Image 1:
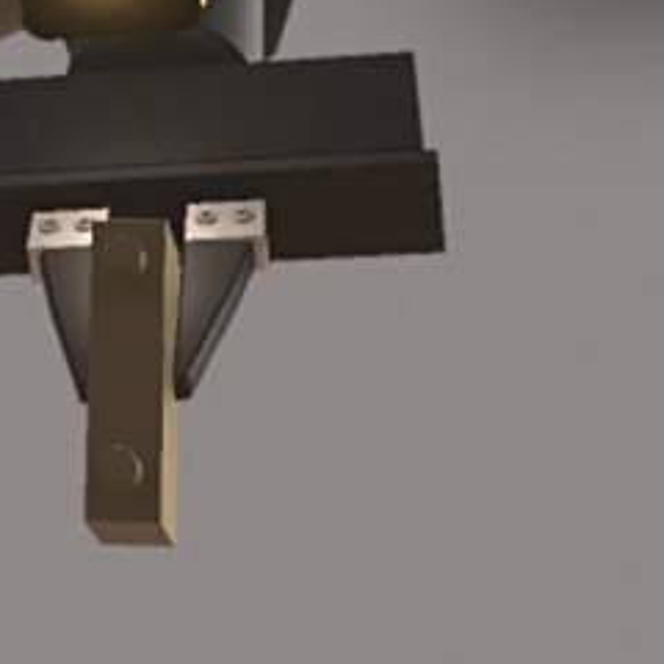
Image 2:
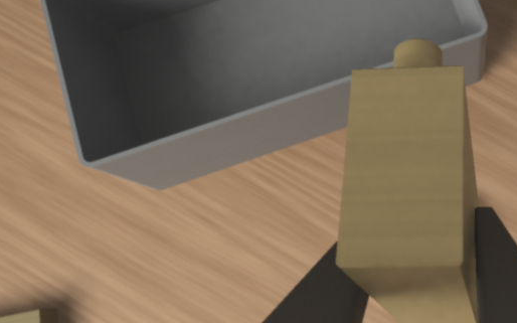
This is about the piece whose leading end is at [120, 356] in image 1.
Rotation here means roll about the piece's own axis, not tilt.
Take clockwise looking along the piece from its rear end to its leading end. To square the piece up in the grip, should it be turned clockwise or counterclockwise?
Clockwise
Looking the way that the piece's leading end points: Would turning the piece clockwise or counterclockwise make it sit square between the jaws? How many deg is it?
Clockwise, 4°
